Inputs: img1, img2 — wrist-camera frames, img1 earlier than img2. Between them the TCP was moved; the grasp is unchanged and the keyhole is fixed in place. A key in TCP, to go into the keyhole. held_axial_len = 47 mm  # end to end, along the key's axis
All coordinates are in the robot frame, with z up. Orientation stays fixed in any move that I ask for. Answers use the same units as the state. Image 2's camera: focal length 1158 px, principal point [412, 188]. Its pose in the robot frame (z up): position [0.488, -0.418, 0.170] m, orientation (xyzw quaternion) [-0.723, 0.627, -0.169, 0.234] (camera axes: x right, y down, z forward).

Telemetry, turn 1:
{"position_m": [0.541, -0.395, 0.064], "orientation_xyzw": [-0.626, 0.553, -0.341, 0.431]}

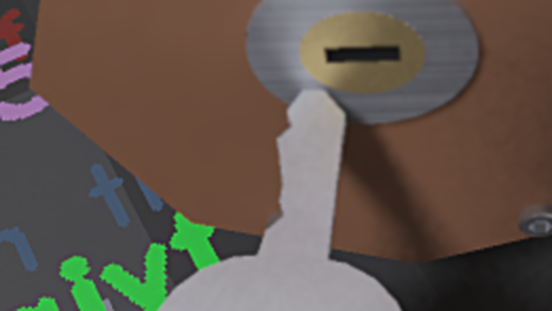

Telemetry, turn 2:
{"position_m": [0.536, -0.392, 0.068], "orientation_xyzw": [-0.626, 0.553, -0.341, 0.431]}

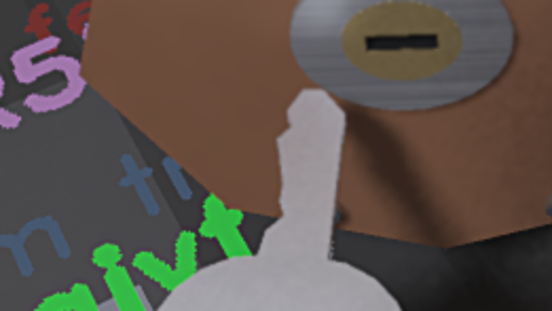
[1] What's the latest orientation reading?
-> [-0.626, 0.553, -0.341, 0.431]

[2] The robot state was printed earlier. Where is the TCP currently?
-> [0.536, -0.392, 0.068]

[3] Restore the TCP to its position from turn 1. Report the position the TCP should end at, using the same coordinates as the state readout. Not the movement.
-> [0.541, -0.395, 0.064]
